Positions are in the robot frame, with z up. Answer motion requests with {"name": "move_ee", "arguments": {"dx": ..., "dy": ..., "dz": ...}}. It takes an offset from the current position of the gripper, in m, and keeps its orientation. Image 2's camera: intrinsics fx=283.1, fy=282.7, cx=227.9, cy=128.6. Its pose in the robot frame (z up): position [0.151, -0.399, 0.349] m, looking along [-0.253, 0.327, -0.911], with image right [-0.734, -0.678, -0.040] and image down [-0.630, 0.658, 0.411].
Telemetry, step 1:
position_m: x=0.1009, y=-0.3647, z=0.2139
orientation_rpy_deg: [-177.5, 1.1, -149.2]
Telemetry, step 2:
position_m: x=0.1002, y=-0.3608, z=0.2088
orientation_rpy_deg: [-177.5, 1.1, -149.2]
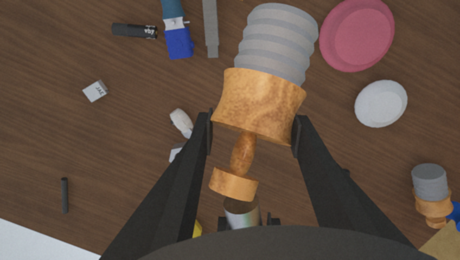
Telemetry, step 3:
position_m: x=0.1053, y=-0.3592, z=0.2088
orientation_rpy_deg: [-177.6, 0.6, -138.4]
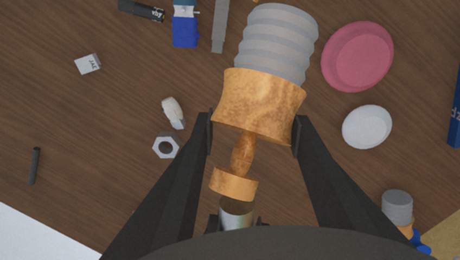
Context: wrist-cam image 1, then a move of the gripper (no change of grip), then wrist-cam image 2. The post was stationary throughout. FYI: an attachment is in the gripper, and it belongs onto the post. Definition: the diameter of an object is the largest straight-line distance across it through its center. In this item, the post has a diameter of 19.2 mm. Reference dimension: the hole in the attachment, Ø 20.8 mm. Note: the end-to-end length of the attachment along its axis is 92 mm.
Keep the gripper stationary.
{"name": "move_ee", "arguments": {"dx": 0.0000, "dy": 0.0000, "dz": 0.0000}}
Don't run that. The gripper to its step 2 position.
{"name": "move_ee", "arguments": {"dx": -0.0051, "dy": -0.0016, "dz": 0.0000}}
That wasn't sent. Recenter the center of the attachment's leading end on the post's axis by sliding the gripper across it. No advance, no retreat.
{"name": "move_ee", "arguments": {"dx": -0.0025, "dy": -0.0026, "dz": -0.0054}}
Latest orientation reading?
[-177.6, 0.6, -138.4]
